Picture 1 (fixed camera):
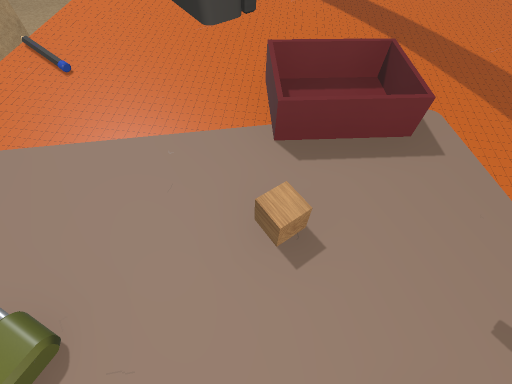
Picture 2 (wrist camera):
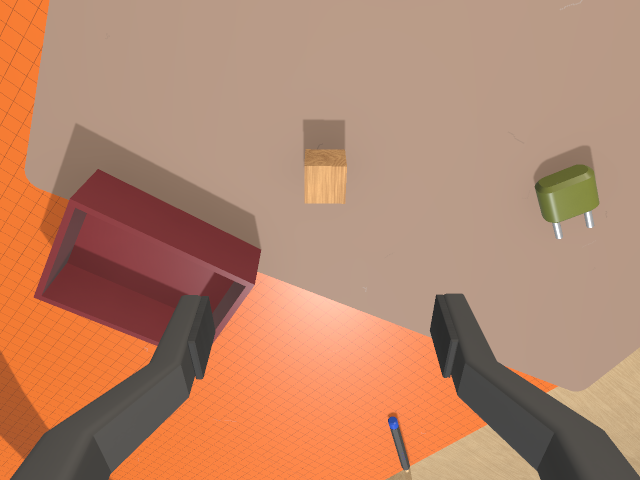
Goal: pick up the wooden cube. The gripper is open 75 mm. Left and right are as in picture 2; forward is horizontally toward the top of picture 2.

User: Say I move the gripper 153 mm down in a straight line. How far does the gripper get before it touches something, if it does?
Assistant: About 137 mm
